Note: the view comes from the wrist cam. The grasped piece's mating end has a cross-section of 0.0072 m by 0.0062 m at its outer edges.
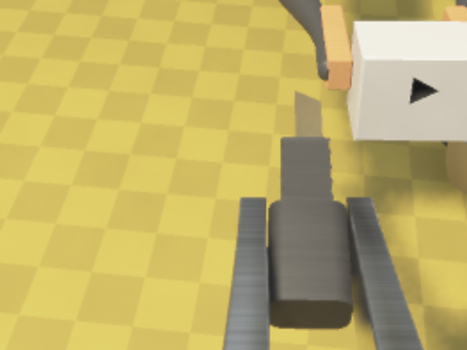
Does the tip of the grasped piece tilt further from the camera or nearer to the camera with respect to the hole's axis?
Nearer
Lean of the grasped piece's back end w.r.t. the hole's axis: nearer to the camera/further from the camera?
Further
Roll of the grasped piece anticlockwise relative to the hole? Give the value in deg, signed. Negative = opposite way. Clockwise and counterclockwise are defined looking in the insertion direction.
0
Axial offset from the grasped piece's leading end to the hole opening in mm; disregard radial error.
5.6 mm
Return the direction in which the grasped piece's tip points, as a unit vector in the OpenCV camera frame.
[0.03, -0.75, 0.66]
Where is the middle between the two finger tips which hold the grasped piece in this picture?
(304, 211)
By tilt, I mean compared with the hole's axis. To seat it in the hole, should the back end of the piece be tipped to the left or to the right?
right
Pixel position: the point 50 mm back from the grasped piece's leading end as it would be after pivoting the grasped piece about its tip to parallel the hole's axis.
(315, 261)
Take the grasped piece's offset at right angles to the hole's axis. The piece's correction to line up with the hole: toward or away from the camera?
Away
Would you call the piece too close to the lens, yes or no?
Yes
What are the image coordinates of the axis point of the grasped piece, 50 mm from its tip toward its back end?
(309, 304)
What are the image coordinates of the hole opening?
(420, 91)
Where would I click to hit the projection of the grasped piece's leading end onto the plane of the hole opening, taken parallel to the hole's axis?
(302, 87)
